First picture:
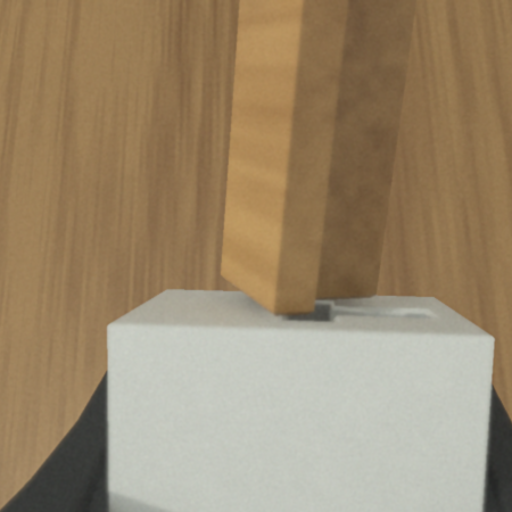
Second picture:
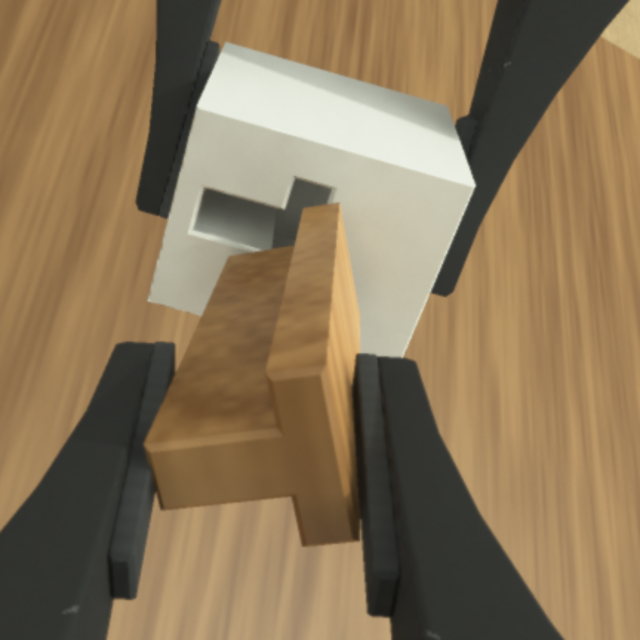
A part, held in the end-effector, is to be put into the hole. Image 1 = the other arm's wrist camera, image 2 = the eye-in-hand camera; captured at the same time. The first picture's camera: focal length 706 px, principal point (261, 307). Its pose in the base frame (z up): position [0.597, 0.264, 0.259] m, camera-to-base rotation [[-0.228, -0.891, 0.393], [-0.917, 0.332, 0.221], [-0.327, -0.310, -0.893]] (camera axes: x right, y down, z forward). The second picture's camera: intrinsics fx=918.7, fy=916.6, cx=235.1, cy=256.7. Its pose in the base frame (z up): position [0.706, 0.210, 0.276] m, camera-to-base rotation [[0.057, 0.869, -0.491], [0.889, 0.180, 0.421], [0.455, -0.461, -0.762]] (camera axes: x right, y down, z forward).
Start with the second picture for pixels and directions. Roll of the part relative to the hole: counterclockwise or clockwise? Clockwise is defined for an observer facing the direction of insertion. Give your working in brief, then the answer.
Across its tip, its midline runs from (237, 275) to (346, 258)
Matched to the hole, that would run from (238, 251) to (344, 283)
So it's rolled about 28° counterclockwise
Answer: Counterclockwise
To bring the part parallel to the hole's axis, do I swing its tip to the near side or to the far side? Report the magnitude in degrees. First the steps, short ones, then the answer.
Tip at (291, 267)
50 mm back along its center line: (258, 412)
If it were straight, that would be at (270, 477)
The difference has a component of 57.6 px to the near side
At about 7.37 px/mm, that's 57.6 / 7.37 = 7.8 mm
Its tail end leans asin(7.8 / 50) = 9° that way, so its tip points to the far side
Answer: 9° to the near side
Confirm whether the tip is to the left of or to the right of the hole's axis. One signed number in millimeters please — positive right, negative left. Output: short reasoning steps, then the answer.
Tip at (291, 267), hole at (256, 227)
Gap along the axis ≈ 1.6 mm
Pushed straight in, it lands at (291, 262)
Its miss has a component of 40.3 px right
Scale that way ≈ 6.33 px/mm
Offset = 40.3 / 6.33 = 6.4 mm
Answer: +6.4
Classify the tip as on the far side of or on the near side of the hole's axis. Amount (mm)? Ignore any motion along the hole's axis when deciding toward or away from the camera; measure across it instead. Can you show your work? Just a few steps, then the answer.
The second picture: tip at (291, 267), hole at (256, 227)
The first picture: tip at (305, 294), hole at (358, 311)
Let g be the gap along the axis, d the offset away from the second picture's camera, and s the offset to the right in the second picture
s ≈ 6.4 mm
In the second picture it looks 5.2 mm out along the axis: 0.43 g + 0.9 d - 0.05 s = 5.2
In the first picture it looks 2.1 mm out along the axis: 0.99 g + 0.14 d - 0.03 s = 2.1
Solving: g = 1.6 mm, d = 5.4 mm
Answer: 5.4 mm to the far side
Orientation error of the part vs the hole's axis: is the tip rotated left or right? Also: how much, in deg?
3° right
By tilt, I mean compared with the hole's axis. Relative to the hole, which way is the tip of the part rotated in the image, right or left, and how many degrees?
Right, 3 degrees
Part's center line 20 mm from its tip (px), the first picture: (320, 149)
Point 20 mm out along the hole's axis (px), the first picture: (364, 159)
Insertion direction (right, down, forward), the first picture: [-0.02, 0.99, 0.14]
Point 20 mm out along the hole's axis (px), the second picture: (244, 288)
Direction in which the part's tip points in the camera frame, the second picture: [0.13, -0.30, 0.95]
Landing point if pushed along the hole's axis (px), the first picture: (305, 305)
